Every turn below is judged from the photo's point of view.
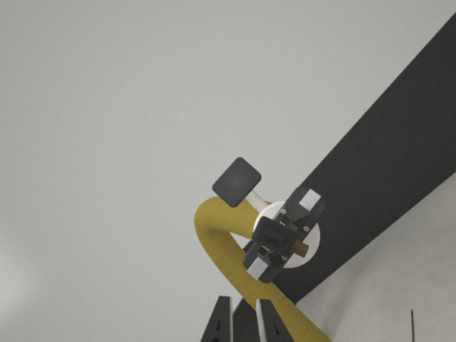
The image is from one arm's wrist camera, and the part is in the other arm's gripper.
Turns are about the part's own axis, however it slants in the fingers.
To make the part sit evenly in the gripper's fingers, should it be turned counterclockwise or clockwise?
clockwise
